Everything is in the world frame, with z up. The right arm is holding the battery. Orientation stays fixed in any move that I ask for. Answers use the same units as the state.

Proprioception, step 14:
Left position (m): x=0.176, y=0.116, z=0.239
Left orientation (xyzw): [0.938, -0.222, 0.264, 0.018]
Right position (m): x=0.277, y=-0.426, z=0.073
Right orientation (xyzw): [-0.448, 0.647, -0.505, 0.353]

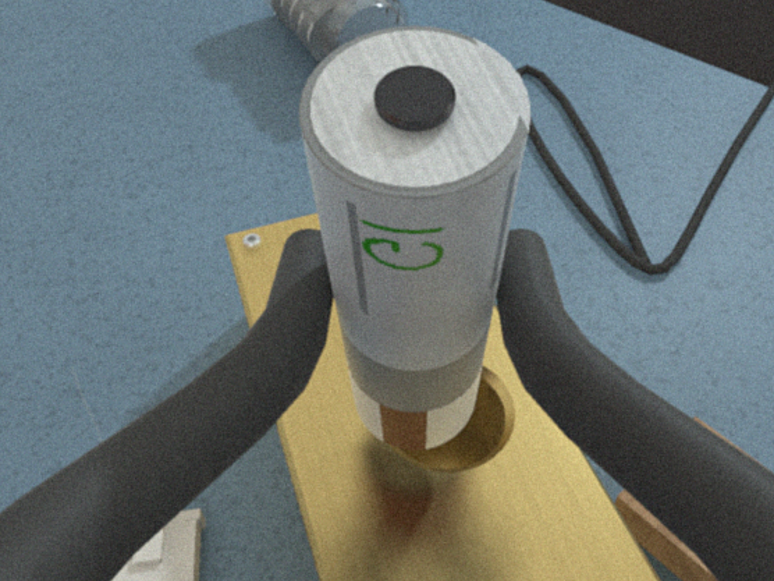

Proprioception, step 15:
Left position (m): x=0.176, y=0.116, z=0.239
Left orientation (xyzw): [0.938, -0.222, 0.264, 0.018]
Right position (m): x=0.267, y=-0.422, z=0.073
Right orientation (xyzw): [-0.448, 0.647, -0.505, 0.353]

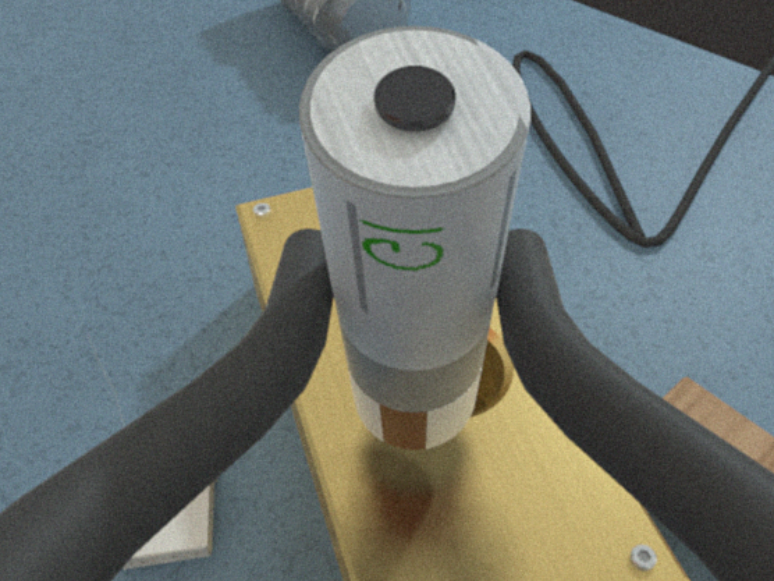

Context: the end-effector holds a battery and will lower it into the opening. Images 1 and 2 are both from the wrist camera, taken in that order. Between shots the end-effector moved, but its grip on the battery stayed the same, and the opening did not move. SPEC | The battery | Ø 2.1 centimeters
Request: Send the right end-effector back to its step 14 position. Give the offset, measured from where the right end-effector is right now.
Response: x=0.010, y=-0.004, z=0.000
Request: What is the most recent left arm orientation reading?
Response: [0.938, -0.222, 0.264, 0.018]
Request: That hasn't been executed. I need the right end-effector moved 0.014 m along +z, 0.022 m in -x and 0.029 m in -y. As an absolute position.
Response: x=0.245, y=-0.451, z=0.087
